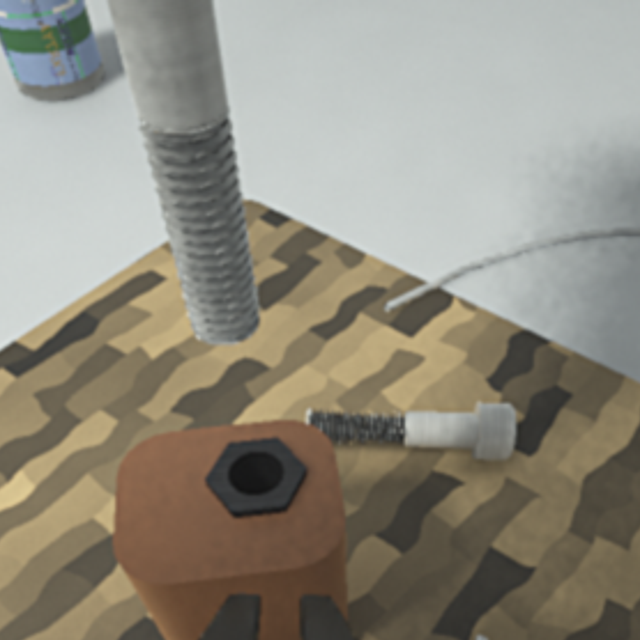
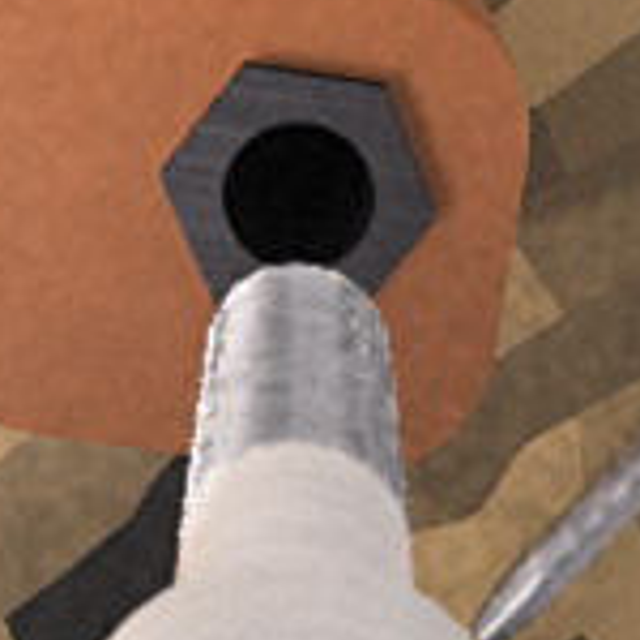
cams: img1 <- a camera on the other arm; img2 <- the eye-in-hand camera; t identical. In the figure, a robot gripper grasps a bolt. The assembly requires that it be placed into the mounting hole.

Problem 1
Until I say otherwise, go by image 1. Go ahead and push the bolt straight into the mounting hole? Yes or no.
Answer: Yes. It's lined up and straight, so guide it straight in.
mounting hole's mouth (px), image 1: (255, 473)
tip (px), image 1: (226, 323)
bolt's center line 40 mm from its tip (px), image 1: (170, 47)
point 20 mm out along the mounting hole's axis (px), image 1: (242, 410)
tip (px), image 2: (299, 350)
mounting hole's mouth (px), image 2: (299, 197)
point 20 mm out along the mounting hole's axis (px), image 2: (297, 263)
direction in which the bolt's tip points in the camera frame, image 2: [-0.08, -0.37, 0.92]
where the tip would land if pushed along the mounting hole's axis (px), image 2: (302, 197)
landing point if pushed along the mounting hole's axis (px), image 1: (257, 472)
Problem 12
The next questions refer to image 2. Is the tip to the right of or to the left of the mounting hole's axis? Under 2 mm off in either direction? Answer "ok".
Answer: ok
